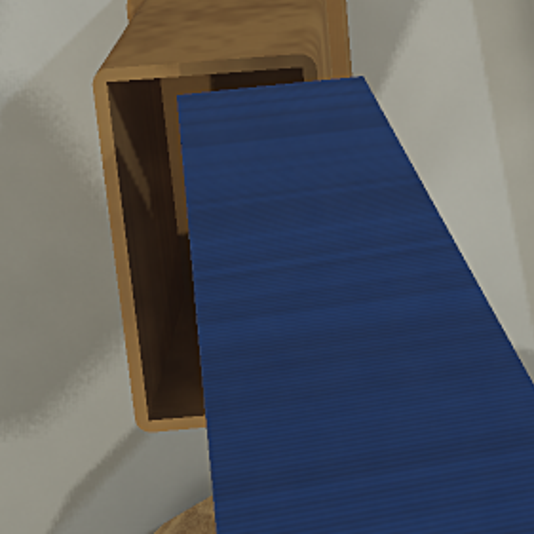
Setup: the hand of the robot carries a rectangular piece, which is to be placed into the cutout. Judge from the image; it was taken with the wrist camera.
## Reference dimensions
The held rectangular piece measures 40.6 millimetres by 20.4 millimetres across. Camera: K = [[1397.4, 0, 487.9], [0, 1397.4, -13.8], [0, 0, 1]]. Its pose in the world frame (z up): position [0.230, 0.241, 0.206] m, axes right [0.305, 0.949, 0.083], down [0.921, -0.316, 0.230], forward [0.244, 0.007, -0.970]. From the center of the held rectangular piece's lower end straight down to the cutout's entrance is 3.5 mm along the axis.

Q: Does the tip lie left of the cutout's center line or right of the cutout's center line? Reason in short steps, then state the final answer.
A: Tip at (283, 256), cutout at (223, 248)
Gap along the axis ≈ 3.5 mm
Pushed straight in, it lands at (285, 244)
Its miss has a component of 60.2 px right
Scale that way ≈ 8.75 px/mm
Offset = 60.2 / 8.75 = 6.9 mm
Final answer: right

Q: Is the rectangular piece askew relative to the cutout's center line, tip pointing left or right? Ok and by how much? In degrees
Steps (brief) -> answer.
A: Tip at (283, 256)
50 mm back along its center line: (346, 509)
If it were straight, that would be at (246, 523)
The difference has a component of 96.3 px right
At about 12.71 px/mm, that's 96.3 / 12.71 = 7.6 mm
Its tail end leans asin(7.6 / 50) = 9° that way, so its tip points left
Final answer: left, 9°

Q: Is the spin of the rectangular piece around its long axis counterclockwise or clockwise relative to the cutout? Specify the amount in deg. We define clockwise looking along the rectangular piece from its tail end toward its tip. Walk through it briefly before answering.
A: Across its tip, its midline runs from (192, 268) to (373, 245)
Matched to the cutout, that would run from (192, 270) to (372, 243)
So it's rolled about 1° clockwise
Final answer: clockwise, 1°

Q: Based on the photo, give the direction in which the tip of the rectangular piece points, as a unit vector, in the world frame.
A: [-0.04, -0.15, -0.99]

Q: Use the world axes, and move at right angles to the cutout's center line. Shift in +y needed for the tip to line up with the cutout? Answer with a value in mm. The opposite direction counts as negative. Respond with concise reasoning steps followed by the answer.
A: Move right ≈ -6.9 mm, along [0.50, 0.87, 0.00]
Move away from the camera ≈ 1.8 mm, along [0.87, -0.50, 0.00]
y: -6.9 × 0.87 + 1.8 × -0.5 = -6.9 mm
Final answer: -6.9

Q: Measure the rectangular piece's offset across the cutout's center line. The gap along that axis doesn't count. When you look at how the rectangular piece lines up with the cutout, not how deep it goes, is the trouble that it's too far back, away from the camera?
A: No

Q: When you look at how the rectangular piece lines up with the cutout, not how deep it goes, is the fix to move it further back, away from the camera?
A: Yes

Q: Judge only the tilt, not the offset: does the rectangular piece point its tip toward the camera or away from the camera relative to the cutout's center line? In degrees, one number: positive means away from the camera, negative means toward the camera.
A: 2
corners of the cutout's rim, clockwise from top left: (106, 82), (302, 67), (332, 403), (148, 420)
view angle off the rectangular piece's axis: 24°
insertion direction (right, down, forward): [-0.08, -0.23, 0.97]
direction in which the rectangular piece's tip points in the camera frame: [-0.24, -0.22, 0.95]
